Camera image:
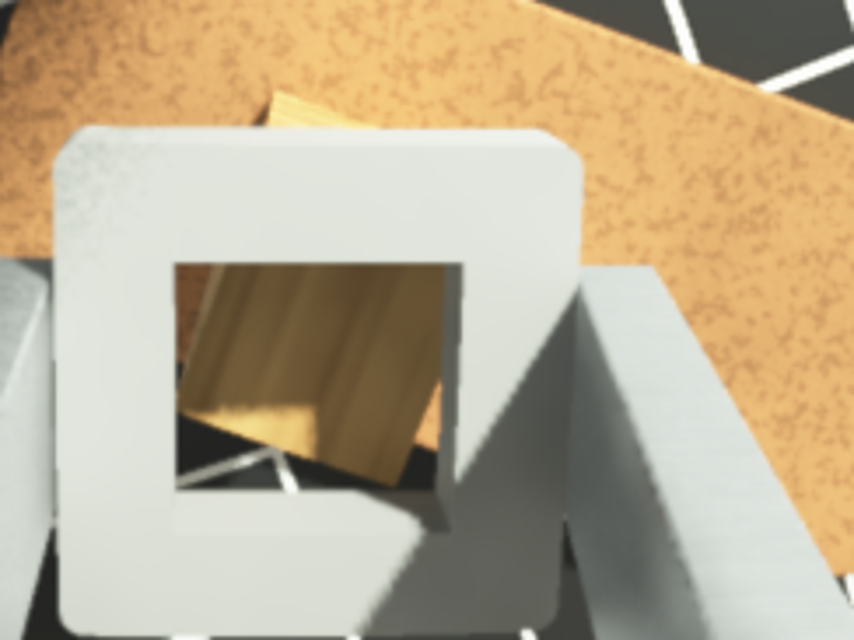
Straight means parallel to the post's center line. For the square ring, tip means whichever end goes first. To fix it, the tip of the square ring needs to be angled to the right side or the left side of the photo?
It needs to be angled to the right side.

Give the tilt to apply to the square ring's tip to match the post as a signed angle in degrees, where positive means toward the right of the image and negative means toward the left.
+4°

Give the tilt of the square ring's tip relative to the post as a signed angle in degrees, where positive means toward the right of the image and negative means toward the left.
-4°

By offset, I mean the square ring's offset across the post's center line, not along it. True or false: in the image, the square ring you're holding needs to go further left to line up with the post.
False

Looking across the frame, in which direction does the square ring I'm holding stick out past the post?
To the left.

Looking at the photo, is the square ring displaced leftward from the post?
Yes

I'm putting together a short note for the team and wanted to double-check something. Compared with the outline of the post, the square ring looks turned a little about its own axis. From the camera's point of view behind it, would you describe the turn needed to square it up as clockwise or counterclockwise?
Clockwise

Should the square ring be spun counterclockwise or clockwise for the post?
Clockwise
